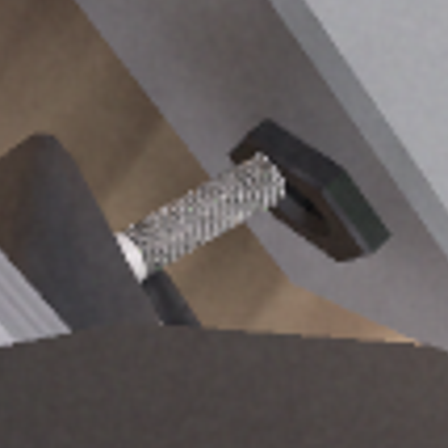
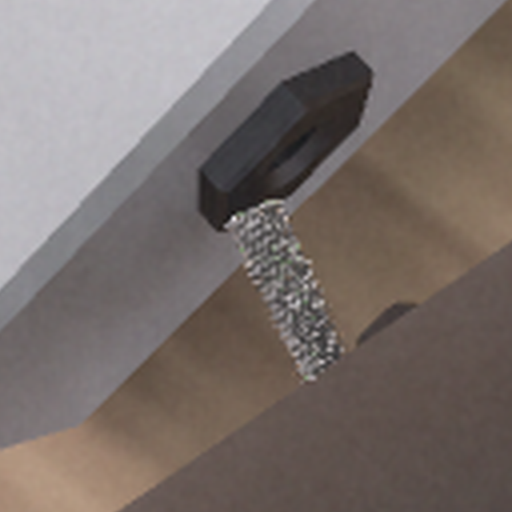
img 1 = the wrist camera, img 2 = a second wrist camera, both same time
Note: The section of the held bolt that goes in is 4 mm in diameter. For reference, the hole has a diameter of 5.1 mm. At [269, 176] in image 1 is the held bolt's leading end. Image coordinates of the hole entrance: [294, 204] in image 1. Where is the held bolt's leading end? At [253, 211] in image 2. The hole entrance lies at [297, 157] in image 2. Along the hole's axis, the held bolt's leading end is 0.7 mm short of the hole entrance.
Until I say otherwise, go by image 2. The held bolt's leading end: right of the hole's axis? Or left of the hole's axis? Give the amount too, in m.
0.004 m left

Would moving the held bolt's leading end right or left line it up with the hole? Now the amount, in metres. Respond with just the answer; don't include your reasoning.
0.004 m right

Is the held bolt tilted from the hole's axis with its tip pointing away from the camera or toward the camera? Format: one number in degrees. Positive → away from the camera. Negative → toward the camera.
-4

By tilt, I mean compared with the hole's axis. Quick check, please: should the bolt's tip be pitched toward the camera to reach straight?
No
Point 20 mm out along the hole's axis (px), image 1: [113, 387]
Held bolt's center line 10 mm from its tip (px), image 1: [159, 239]
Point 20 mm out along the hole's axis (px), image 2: [509, 392]
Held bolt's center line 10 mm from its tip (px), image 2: [318, 353]
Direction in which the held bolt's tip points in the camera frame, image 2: [-0.42, -0.91, 0.06]
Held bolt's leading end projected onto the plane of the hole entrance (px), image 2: [246, 203]
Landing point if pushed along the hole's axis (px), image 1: [275, 170]
